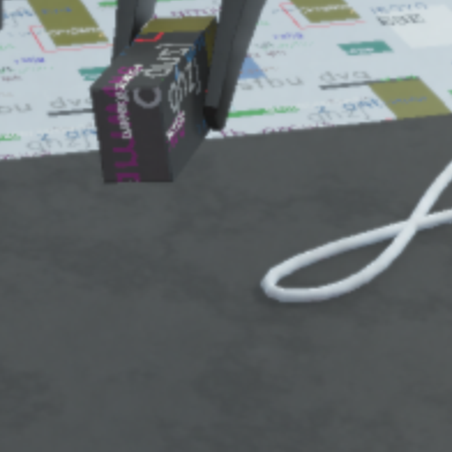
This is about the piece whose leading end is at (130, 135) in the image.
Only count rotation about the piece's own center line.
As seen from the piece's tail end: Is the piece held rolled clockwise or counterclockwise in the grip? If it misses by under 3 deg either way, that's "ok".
Clockwise
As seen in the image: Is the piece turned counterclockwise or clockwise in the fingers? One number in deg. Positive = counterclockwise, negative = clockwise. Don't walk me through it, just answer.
+12
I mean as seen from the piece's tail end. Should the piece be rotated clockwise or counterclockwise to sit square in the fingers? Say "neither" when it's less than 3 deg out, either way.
Counterclockwise
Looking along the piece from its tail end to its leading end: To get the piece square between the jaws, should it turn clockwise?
No
